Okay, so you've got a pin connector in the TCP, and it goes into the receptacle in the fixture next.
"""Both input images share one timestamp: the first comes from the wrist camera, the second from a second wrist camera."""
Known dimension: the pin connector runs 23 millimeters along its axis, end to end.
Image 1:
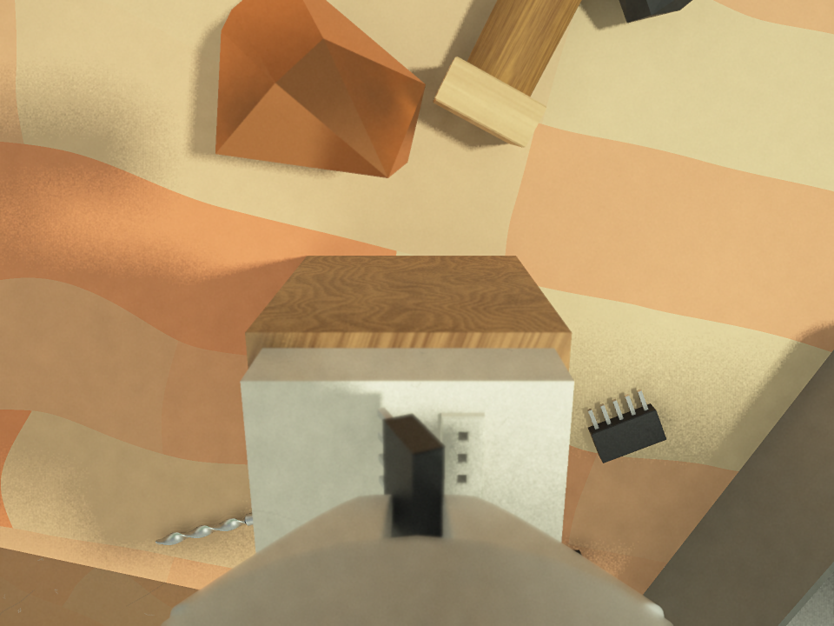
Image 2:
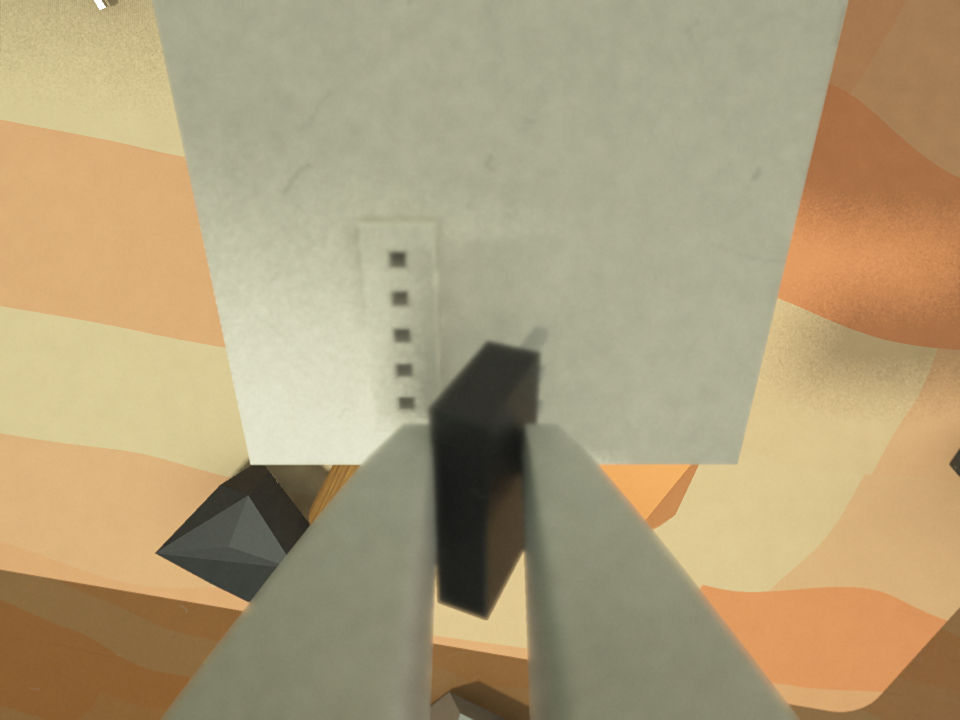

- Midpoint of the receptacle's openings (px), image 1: [462, 479]
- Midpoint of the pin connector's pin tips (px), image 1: [381, 456]
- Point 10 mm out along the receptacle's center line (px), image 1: [465, 507]
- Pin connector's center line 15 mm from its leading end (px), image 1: [410, 494]
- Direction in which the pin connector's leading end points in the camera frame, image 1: [-0.40, -0.27, 0.88]
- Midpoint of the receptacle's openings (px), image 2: [402, 337]
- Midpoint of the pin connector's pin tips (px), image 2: [537, 404]
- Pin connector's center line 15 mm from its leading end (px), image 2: [490, 476]
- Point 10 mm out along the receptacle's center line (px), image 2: [393, 381]
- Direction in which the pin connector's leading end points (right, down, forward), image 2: [0.40, -0.48, 0.78]
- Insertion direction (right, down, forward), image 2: [0.00, -0.52, 0.85]
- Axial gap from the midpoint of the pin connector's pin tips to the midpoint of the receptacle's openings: 3.6 mm
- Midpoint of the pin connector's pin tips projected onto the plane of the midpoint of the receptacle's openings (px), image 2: [535, 388]
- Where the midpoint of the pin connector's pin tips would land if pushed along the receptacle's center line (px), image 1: [382, 447]
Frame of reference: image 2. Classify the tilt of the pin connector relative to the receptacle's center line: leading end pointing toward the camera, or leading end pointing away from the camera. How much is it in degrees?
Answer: 1° toward
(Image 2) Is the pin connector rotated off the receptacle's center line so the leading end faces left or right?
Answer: Right
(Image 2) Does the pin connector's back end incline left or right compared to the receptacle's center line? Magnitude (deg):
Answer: 24° left
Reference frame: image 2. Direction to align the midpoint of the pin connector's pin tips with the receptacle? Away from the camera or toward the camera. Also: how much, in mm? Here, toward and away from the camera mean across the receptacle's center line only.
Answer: 7.1 mm toward
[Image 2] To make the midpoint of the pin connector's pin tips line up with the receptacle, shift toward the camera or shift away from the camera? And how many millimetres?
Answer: 7.1 mm toward
